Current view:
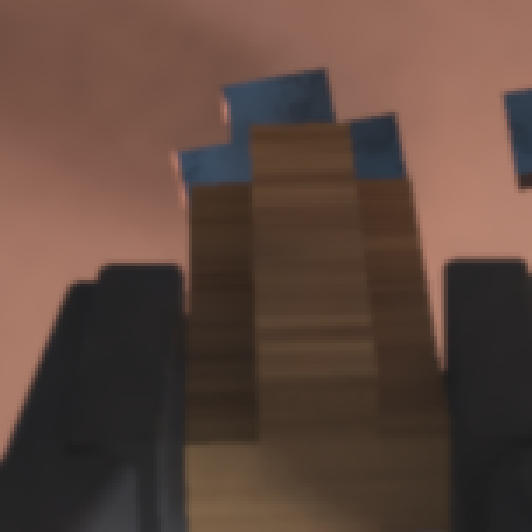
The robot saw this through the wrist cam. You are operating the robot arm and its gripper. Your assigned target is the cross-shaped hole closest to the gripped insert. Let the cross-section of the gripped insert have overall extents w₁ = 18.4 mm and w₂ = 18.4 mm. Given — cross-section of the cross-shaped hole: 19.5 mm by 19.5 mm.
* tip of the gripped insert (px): (302, 225)
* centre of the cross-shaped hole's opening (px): (294, 181)
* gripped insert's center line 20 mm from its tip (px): (309, 333)
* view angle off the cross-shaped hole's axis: 23°
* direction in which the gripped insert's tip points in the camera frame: [-0.06, -0.46, 0.89]
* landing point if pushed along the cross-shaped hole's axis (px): (300, 192)
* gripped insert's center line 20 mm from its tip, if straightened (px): (309, 328)
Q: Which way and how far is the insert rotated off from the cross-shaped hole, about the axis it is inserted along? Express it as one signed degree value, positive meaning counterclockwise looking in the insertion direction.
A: -9°
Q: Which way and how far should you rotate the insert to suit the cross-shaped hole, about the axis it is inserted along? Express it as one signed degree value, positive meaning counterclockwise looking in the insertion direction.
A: +9°
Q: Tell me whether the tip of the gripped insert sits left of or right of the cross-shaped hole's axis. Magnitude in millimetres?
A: 0 mm
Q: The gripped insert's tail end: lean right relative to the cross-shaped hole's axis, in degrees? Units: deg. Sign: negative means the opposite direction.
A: 0
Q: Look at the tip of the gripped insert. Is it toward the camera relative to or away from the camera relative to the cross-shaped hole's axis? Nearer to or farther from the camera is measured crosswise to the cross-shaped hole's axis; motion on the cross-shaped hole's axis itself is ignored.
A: away
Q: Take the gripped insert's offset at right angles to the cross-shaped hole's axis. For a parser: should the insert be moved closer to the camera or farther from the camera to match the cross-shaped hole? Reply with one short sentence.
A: It should be moved closer to the camera.
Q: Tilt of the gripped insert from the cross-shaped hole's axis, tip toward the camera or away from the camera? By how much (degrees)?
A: 1° toward
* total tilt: 1°
